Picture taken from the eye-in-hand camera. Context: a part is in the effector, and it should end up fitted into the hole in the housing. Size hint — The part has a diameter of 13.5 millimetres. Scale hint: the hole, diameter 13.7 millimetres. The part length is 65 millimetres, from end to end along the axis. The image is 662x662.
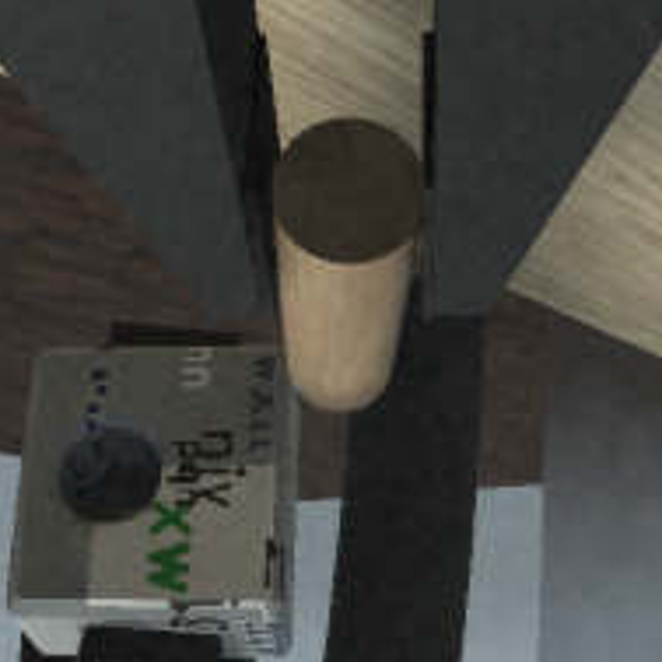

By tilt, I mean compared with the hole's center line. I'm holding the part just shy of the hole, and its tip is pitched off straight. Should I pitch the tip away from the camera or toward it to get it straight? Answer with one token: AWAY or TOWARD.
TOWARD
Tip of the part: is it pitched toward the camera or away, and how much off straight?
Away, 16°
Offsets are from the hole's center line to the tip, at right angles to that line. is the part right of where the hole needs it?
yes
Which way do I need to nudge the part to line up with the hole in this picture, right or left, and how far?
Left, 33 mm
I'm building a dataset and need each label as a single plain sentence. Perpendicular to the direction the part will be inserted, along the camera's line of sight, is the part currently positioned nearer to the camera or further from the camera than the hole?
It is positioned further from the camera.
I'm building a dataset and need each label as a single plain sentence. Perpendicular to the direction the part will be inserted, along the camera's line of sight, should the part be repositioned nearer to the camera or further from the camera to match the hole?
It should be repositioned nearer to the camera.
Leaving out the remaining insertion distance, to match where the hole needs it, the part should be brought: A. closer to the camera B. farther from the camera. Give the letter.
A
